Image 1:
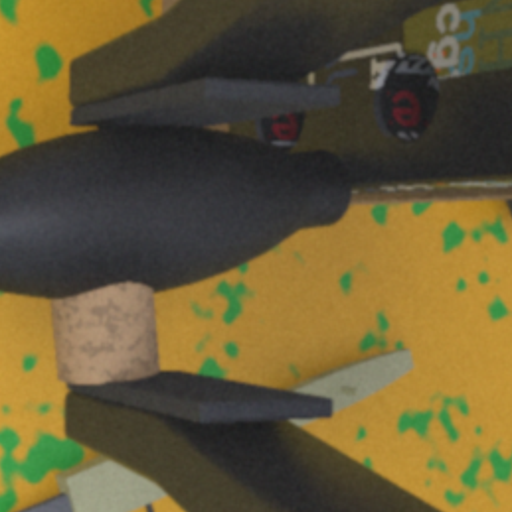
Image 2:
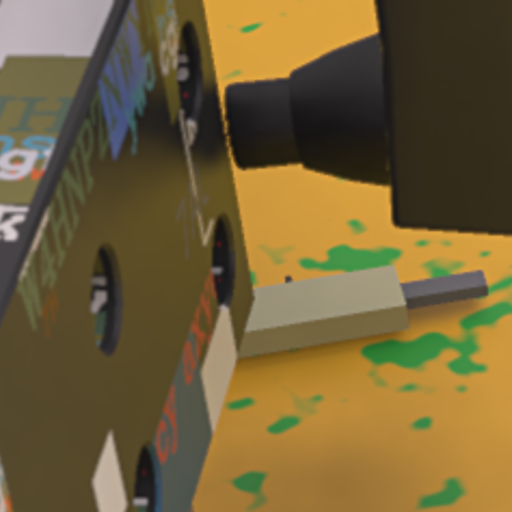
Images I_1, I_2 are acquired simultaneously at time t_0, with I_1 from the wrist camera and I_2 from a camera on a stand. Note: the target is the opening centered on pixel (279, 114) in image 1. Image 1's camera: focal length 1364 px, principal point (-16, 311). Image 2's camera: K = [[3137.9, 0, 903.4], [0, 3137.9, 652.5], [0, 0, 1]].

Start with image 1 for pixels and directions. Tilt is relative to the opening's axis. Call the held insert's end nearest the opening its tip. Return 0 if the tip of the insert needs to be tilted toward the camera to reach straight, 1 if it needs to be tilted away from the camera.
0
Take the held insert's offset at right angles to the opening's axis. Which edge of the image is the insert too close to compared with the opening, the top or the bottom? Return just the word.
bottom
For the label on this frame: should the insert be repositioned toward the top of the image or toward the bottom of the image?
Top
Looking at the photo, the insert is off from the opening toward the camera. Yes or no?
Yes
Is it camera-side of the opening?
Yes.
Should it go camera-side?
No.
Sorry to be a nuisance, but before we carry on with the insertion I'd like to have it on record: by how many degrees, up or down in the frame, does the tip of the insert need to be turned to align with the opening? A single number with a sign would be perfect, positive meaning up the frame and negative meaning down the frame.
-7°
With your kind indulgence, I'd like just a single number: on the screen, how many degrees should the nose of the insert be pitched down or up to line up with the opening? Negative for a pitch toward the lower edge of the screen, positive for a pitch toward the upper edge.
-7°
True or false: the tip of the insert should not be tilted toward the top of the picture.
True
